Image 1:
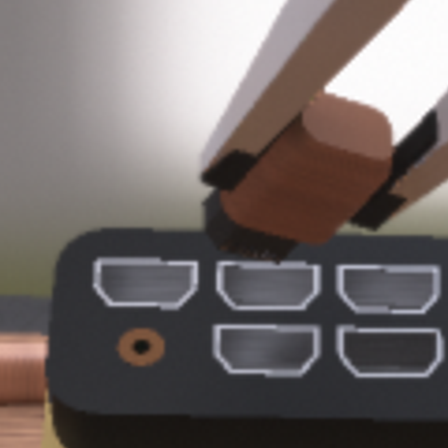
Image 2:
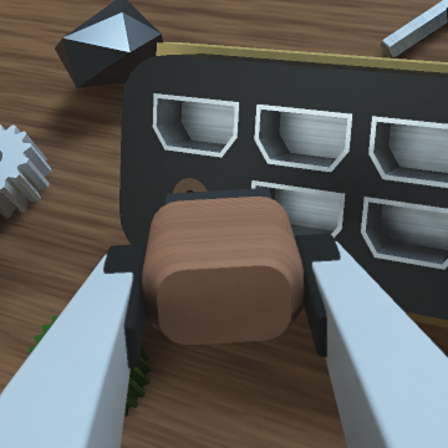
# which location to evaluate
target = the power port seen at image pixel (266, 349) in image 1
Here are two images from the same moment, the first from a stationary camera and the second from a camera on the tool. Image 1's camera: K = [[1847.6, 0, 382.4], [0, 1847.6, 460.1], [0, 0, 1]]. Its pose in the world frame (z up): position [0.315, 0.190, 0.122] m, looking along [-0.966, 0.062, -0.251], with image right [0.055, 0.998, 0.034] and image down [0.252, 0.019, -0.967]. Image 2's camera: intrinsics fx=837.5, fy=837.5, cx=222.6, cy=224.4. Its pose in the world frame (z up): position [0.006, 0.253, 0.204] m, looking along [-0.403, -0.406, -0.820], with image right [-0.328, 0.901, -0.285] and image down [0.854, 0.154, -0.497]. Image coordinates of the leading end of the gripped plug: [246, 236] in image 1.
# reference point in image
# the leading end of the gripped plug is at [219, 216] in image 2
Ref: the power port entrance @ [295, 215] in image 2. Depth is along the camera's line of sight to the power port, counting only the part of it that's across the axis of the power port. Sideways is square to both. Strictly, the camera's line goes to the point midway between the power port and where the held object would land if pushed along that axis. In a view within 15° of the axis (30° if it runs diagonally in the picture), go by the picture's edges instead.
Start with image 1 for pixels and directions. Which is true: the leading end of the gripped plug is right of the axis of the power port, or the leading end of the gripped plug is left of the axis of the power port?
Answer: Left
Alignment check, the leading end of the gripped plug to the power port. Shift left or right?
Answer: Right
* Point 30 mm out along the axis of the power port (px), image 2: [240, 244]
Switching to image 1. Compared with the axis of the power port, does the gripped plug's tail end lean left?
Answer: No
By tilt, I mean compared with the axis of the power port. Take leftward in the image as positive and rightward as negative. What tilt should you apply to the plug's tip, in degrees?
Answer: -27°
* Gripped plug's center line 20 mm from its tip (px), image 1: [293, 184]
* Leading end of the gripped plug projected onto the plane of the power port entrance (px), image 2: [278, 190]
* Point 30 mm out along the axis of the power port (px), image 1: [267, 260]
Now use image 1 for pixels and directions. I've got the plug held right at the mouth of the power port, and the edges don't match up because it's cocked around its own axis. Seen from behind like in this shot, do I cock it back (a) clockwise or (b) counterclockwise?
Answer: a
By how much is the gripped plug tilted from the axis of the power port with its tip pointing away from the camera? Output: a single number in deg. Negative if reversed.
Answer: +6
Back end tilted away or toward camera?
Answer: toward
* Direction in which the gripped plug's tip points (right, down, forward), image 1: [-0.51, 0.41, 0.76]
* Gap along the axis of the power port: 31 mm
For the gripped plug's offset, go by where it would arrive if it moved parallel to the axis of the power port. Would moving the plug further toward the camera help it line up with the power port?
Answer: Yes
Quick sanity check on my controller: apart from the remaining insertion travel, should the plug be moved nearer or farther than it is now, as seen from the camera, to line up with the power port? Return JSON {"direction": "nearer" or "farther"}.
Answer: {"direction": "nearer"}
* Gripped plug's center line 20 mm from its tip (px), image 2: [221, 253]
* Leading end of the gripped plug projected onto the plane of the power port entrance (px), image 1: [246, 330]
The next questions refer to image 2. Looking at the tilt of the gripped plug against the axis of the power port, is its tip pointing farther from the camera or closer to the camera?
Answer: Farther
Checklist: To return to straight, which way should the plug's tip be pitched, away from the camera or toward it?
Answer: The tip should be pitched 21° toward the camera.
